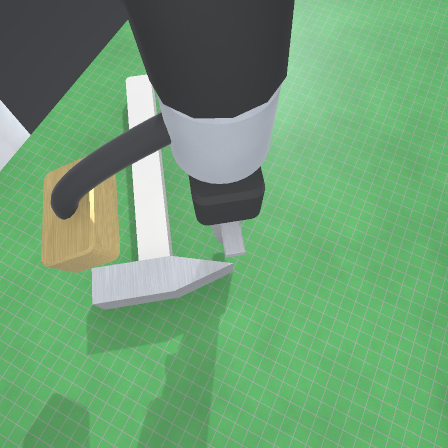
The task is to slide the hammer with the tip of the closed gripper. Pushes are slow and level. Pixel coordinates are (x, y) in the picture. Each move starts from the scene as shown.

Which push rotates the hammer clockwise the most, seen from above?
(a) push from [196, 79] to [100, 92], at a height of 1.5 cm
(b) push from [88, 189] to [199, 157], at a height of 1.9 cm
(b)

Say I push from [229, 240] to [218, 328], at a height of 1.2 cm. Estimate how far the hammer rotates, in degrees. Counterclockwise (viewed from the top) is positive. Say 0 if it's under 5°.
-39

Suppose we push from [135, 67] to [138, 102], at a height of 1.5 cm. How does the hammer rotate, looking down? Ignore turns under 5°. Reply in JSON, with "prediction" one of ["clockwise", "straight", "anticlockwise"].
{"prediction": "straight"}

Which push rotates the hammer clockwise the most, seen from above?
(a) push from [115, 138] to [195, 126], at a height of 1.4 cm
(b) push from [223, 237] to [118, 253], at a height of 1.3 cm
(a)

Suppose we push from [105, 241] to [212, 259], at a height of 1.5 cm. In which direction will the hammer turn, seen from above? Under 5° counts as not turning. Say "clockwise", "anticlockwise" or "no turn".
clockwise

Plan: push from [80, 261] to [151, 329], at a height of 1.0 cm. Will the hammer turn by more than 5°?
Yes
